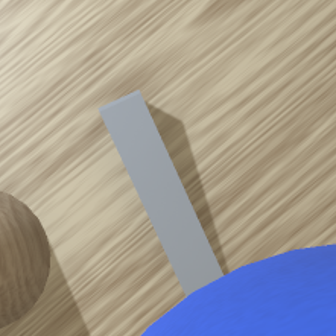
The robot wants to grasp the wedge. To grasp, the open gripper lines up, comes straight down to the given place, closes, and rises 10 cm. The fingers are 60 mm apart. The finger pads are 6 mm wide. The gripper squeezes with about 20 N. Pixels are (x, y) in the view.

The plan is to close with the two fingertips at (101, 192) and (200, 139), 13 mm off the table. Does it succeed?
Yes.
